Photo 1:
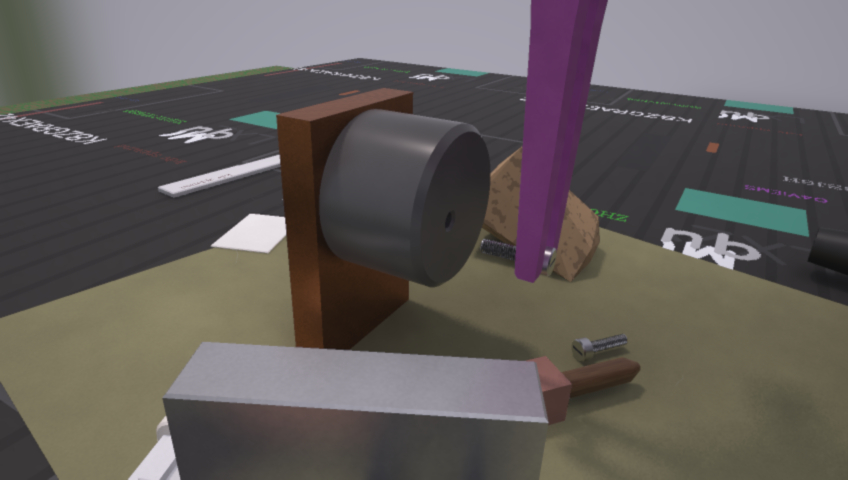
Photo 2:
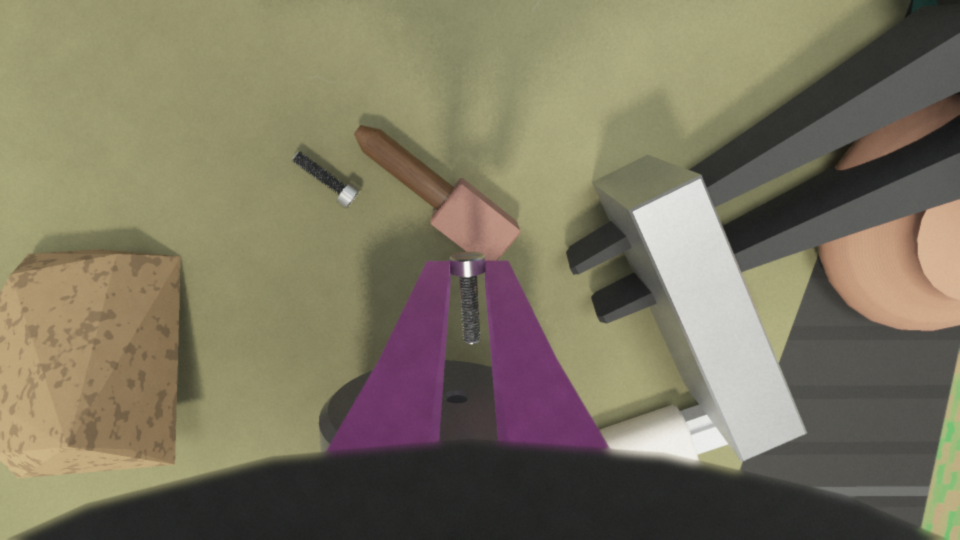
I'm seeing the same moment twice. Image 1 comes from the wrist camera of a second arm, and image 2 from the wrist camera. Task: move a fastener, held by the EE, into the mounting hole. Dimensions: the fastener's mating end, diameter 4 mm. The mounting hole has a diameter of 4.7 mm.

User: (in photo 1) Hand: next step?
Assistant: Tilt the fastener's back end 3° toward the viewer, pivoting on its tip. Shift the fastener 4.4 mm toward the top of the picture and 1.5 mm away from the viewer. Then push it straight in.
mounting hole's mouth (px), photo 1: (450, 220)
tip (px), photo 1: (482, 245)
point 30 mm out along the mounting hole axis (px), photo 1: (552, 246)
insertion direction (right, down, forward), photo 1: [-0.87, -0.24, 0.44]
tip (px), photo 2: (471, 340)
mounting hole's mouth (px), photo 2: (457, 396)
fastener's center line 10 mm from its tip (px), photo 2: (469, 297)
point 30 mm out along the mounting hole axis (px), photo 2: (455, 265)
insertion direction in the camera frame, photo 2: [0.00, 0.96, 0.27]
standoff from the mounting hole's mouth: 11.9 mm
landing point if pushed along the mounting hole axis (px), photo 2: (472, 389)
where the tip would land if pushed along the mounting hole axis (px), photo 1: (444, 235)
